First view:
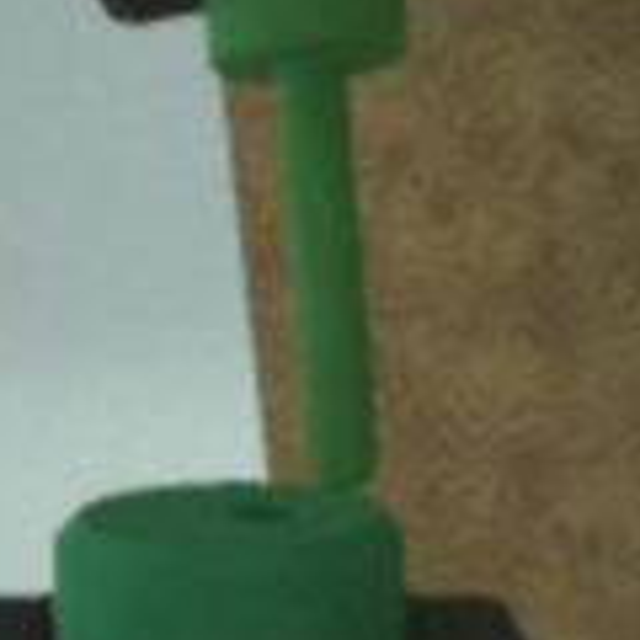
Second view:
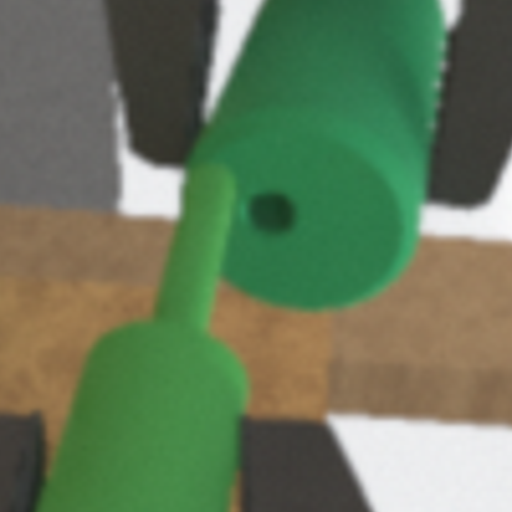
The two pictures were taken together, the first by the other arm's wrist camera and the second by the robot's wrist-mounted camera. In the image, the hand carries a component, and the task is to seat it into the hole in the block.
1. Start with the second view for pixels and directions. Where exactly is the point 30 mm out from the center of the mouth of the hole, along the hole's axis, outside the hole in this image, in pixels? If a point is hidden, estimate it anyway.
(215, 383)
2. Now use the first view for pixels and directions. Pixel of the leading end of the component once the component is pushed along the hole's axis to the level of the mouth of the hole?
(345, 529)
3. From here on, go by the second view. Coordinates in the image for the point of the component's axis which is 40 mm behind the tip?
(152, 436)
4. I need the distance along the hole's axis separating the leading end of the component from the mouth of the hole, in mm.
3.0 mm
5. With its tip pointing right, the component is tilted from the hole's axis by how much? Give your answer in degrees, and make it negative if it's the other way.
-5
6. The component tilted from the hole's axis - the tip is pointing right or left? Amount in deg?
left, 5°
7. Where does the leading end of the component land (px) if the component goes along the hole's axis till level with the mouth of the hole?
(219, 159)
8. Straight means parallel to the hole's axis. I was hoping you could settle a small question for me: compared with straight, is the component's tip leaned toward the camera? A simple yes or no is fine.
Yes
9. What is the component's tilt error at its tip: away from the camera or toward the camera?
The tip is off by 2° toward the camera.
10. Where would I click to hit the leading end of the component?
(214, 173)
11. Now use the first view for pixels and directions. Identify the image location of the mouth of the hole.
(268, 511)
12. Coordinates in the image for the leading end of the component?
(345, 491)
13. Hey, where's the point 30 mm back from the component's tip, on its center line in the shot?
(312, 103)
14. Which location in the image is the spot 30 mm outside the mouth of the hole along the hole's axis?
(267, 146)
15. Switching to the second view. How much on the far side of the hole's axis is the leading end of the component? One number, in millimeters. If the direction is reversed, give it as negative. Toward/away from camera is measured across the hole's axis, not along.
-4.9
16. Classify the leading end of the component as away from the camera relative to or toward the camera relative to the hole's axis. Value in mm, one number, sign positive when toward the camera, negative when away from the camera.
4.9
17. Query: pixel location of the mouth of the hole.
(269, 214)
